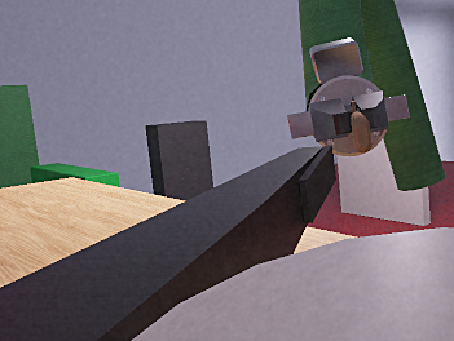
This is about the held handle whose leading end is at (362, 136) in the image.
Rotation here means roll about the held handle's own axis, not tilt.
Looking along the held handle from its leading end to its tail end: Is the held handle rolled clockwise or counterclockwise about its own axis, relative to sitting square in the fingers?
Clockwise
